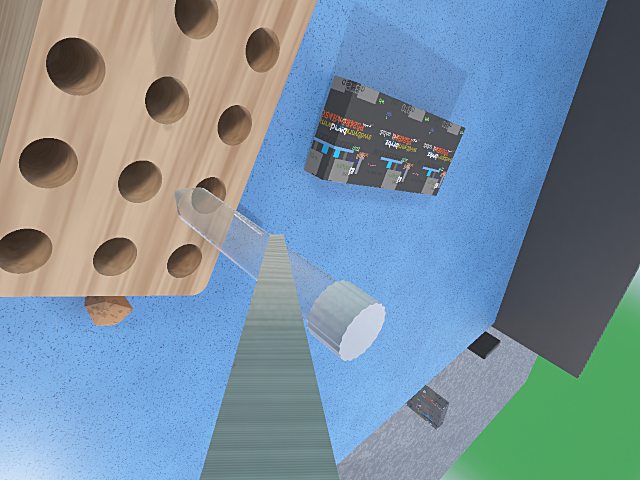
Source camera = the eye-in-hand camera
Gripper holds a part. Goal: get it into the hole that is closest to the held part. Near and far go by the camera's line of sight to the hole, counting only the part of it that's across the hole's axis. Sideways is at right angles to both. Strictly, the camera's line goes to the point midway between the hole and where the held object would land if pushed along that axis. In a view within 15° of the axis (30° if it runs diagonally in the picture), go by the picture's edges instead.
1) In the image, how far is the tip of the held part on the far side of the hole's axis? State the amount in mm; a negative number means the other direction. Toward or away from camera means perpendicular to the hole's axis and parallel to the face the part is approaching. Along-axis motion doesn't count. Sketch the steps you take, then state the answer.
Tip at [178, 192], hole at [140, 182]
Gap along the axis ≈ 11.6 mm
Pushed straight in, it lands at [165, 183]
Its miss has a component of 19.7 px further from the camera
Scale that way ≈ 1.93 px/mm
Offset = 19.7 / 1.93 = 10.2 mm
Answer: 10.2
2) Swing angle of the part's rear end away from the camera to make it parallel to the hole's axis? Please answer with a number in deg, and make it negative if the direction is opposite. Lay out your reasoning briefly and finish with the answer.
If it were straight, the part would be seen about 36° from end-on
It's seen about 36° from end-on
Its rear end leans 36 - 36 = 0°
Answer: 0
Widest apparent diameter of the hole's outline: 46 px
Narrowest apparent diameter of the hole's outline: 40 px
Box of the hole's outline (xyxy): [118, 160, 162, 202]
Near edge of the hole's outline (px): [123, 169]
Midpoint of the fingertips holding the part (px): [276, 259]
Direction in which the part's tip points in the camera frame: [-0.68, -0.44, 0.59]
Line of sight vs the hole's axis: 33 degrees
